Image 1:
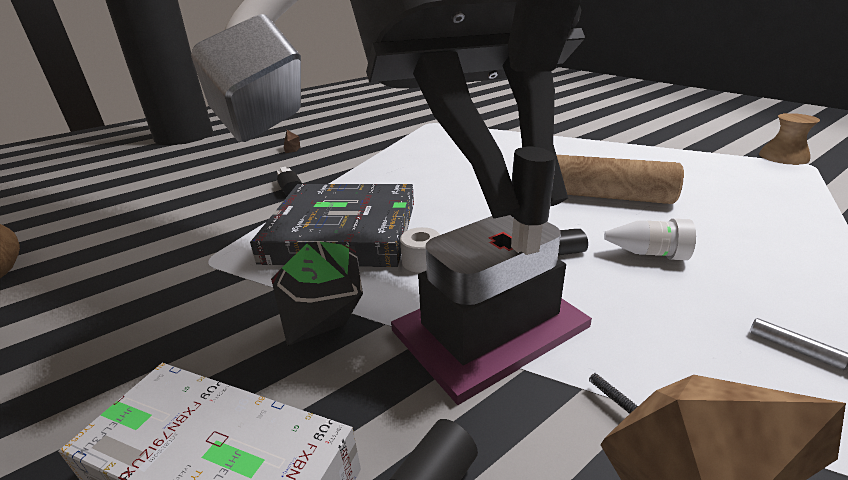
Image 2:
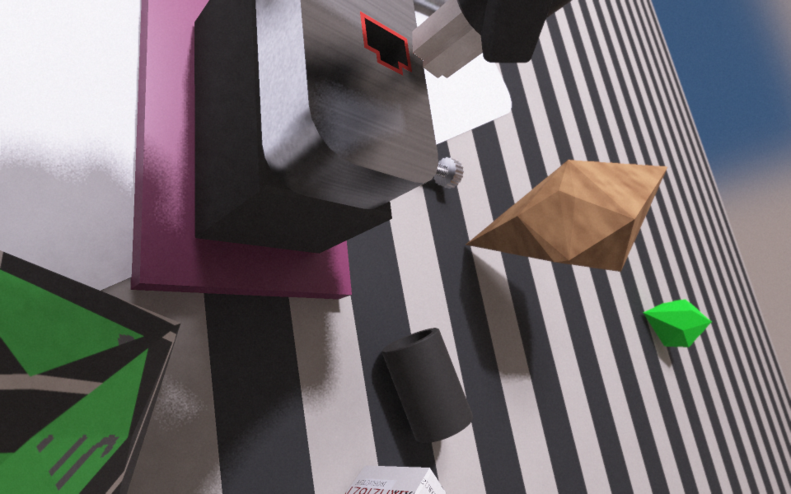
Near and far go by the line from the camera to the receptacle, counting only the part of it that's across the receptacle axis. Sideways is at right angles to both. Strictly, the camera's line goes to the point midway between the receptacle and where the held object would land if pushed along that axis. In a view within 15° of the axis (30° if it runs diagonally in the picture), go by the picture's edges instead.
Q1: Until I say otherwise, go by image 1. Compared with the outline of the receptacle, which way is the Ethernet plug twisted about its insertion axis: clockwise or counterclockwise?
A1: It's twisted clockwise.
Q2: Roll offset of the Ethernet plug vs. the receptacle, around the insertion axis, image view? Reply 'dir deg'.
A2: cw 11
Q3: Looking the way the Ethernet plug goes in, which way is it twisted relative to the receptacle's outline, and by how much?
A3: Clockwise, 11°
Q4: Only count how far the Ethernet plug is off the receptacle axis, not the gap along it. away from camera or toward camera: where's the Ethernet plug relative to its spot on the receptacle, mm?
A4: toward camera, 8.0 mm
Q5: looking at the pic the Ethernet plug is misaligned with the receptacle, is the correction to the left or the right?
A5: to the left
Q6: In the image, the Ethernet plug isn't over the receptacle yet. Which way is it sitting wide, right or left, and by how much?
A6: Right, 8.4 mm
